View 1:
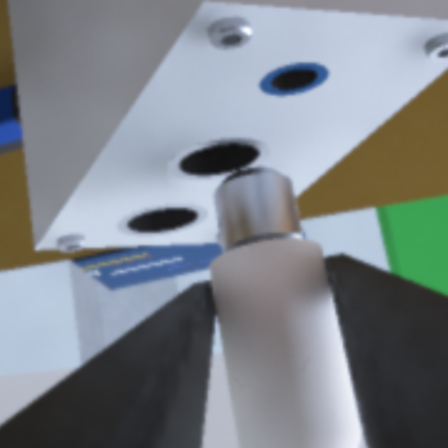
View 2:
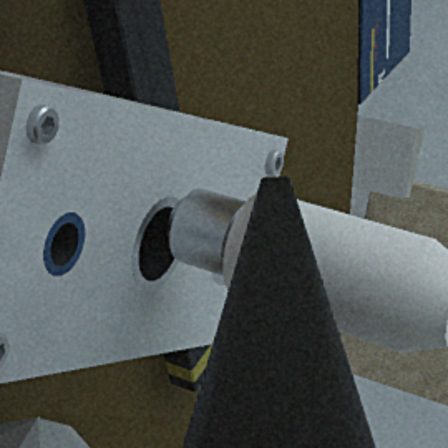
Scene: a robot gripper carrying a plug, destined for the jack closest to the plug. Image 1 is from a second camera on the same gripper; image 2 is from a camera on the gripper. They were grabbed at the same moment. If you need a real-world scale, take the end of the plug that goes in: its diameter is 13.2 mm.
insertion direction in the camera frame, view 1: [-0.18, -0.93, 0.33]
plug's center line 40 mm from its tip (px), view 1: (296, 422)
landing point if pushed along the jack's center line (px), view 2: (165, 217)
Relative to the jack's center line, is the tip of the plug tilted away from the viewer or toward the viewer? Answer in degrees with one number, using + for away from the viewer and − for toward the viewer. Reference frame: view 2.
1.4
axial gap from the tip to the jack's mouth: 4 mm
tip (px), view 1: (250, 178)
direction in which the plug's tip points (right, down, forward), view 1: [-0.17, -0.92, 0.36]
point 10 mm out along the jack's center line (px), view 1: (229, 217)
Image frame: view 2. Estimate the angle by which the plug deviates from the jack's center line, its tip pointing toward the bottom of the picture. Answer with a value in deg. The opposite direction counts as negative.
-1.1
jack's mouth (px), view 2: (160, 244)
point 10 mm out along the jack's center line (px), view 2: (209, 258)
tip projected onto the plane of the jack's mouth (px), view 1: (247, 158)
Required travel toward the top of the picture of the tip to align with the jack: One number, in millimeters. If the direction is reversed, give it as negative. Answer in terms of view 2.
-5
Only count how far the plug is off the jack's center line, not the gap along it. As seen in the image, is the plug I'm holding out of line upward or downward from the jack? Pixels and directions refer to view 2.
upward
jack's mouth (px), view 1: (219, 159)
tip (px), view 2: (182, 222)
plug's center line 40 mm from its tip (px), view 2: (395, 288)
